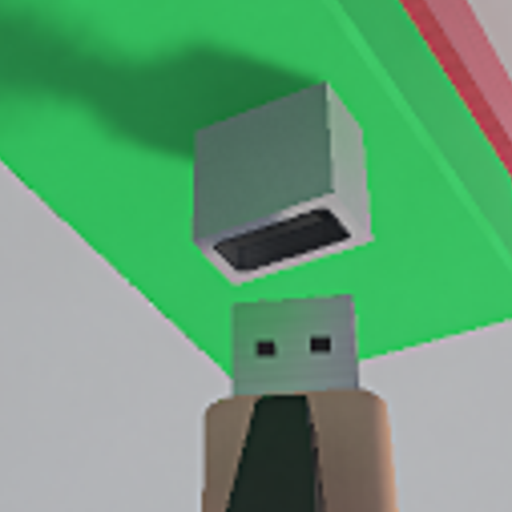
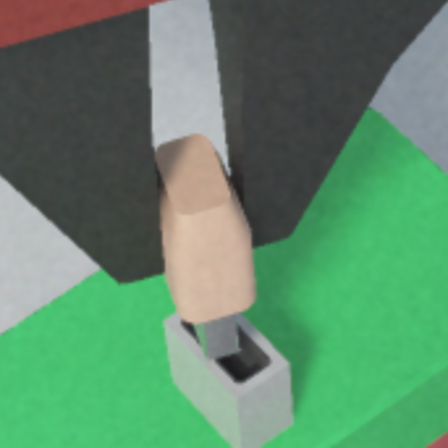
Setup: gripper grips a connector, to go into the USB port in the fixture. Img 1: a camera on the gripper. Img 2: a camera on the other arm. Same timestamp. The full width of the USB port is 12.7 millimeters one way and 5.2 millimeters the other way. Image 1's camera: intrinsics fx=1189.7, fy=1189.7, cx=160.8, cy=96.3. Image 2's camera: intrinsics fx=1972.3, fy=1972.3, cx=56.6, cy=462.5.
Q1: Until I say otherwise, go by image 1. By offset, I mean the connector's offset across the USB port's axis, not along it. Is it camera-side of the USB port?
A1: No.
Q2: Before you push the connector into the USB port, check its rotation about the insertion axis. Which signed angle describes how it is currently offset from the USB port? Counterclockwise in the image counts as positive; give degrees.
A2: -20°
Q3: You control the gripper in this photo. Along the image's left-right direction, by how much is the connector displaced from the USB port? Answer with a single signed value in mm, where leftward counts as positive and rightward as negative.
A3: -1 mm
